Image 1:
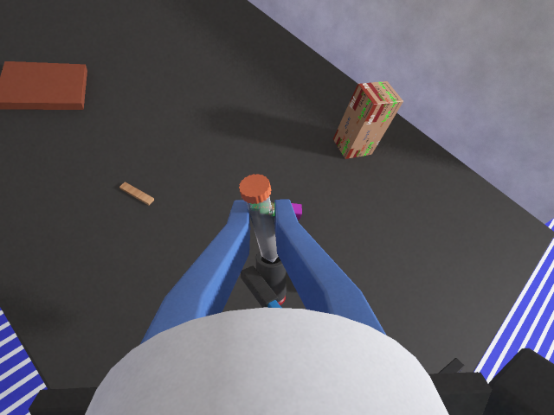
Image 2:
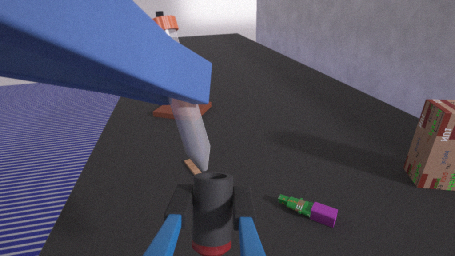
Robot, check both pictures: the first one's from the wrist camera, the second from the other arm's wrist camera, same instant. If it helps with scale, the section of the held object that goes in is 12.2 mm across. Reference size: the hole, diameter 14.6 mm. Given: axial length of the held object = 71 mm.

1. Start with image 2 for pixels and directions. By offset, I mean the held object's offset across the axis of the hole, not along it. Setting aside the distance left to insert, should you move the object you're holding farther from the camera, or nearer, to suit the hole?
Farther

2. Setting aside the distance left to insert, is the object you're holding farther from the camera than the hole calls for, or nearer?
Nearer

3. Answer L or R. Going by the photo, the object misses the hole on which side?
L

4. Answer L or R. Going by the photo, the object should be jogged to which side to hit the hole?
R

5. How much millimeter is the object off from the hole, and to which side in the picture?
5 mm to the left

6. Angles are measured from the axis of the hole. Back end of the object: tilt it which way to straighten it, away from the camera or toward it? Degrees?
Away from the camera, 11°

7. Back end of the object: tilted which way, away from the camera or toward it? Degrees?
Toward the camera, 11°

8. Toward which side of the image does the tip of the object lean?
Right

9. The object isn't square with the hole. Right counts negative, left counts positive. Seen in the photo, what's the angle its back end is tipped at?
18°

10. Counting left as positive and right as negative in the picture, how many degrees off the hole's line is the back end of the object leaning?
18°
